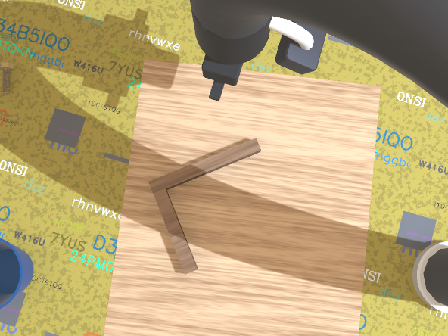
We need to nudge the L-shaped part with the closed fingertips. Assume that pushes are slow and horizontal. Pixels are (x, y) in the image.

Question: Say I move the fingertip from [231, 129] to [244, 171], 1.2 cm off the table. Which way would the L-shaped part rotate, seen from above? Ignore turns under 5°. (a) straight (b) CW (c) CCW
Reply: b
